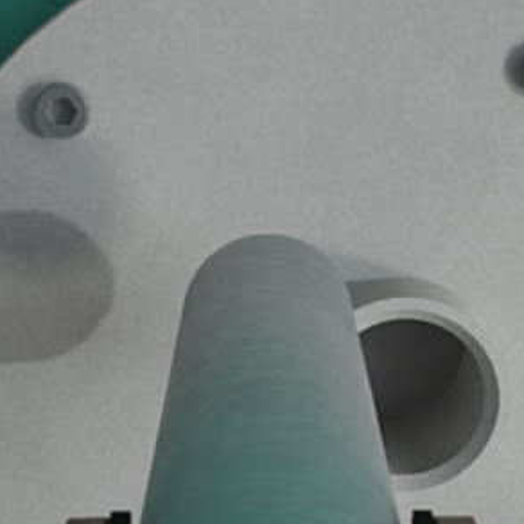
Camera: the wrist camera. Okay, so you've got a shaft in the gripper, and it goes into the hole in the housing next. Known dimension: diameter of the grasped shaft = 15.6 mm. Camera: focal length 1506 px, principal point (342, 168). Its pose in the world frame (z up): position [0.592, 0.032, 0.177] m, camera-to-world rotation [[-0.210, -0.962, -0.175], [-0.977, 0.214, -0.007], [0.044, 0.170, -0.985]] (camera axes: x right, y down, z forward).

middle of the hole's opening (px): (405, 401)
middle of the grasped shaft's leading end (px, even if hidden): (267, 310)
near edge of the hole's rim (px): (394, 322)
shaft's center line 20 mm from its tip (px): (268, 375)
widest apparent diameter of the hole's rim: 164 px
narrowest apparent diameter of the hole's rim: 156 px
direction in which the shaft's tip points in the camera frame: [-0.05, -0.17, 0.98]
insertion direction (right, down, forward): [-0.04, -0.17, 0.98]
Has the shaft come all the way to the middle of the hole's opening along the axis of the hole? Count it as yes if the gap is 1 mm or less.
no
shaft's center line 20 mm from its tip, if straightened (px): (266, 375)
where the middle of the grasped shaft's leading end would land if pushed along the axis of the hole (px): (267, 289)
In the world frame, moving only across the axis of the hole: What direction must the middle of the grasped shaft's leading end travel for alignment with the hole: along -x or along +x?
-x
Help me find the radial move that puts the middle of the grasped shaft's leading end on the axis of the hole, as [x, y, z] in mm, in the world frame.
[-14.3, -10.9, 0.0]
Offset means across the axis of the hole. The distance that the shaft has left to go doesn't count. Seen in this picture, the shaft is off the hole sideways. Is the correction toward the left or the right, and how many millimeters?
Toward the right, 11.9 mm
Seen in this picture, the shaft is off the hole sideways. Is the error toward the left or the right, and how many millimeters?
Toward the left, 11.9 mm
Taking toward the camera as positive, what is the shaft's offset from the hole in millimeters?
13.4 mm
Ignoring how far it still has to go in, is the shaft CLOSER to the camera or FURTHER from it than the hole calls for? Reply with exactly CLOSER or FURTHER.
CLOSER
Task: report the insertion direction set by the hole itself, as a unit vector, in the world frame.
[0.00, 0.00, -1.00]
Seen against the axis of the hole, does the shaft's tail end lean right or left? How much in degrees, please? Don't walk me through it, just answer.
0°
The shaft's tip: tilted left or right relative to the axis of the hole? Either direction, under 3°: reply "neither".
neither
